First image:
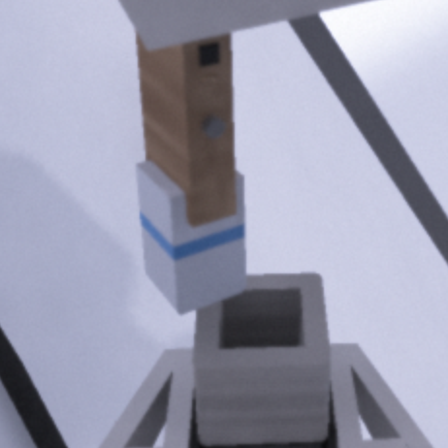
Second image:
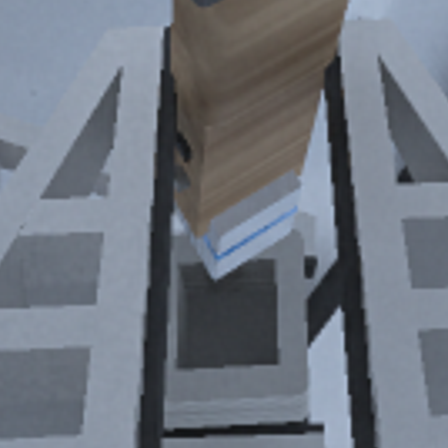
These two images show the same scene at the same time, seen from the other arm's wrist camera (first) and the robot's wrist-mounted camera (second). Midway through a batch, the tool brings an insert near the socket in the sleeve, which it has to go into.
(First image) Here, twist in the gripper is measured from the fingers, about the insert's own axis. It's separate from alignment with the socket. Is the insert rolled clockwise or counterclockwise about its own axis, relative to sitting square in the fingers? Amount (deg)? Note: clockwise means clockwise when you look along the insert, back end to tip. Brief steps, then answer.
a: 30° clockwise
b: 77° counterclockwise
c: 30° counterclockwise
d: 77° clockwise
Across its tip, its midline runs from [165, 297] to [225, 275]
Square in the fingers, that would run from [162, 287] to [229, 285]
So it's rolled about 30° counterclockwise
=> c
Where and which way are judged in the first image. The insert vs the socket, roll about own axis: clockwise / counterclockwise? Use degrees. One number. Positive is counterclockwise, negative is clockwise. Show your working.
Across its tip, its midline runs from [165, 297] to [225, 275]
Matched to the socket, that would run from [162, 287] to [229, 285]
So it's rolled about 30° counterclockwise
=> 30
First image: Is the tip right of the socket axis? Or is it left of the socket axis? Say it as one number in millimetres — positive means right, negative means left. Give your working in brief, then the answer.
Tip at [195, 286], socket at [261, 317]
Gap along the axis ≈ 3.9 mm
Pushed straight in, it lands at [197, 315]
Its miss has a component of 63.3 px left
Scale that way ≈ 9.92 px/mm
Offset = 63.3 / 9.92 = 6.4 mm
=> -6.4
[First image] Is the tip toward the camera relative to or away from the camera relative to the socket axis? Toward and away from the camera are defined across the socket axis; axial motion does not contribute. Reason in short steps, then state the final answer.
The first image: tip at [195, 286], socket at [261, 317]
The second image: tip at [229, 220], socket at [227, 313]
Let g be the gap along the axis, d the offset away from the first image's camera, and s the offset to the right in the first image
s ≈ -6.4 mm
In the first image it looks 3.2 mm out along the axis: 0.72 g + 0.69 d + 0.04 s = 3.2
In the second image it looks 1.7 mm across the axis (right is positive): 0.99 d - 0.14 s = 1.7
Solving: g = 4.0 mm, d = 0.8 mm
=> Away
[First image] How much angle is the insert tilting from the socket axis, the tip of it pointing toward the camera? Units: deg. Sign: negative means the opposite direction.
5
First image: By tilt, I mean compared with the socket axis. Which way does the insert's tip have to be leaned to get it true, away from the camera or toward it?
Away
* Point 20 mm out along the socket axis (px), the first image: [258, 150]
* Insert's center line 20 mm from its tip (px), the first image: [185, 100]
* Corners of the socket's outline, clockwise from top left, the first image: [220, 290], [300, 288], [305, 346], [218, 349]
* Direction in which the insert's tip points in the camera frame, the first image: [-0.01, 0.89, 0.45]
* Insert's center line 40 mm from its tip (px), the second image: [258, 27]
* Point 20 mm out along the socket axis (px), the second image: [213, 244]
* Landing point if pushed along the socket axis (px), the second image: [232, 234]
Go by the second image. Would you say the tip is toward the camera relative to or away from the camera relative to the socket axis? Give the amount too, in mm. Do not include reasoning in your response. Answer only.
Away, 6.2 mm
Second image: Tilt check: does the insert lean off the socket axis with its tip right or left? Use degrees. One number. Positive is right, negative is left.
-5
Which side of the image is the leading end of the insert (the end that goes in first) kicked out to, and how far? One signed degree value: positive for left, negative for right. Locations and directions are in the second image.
5°
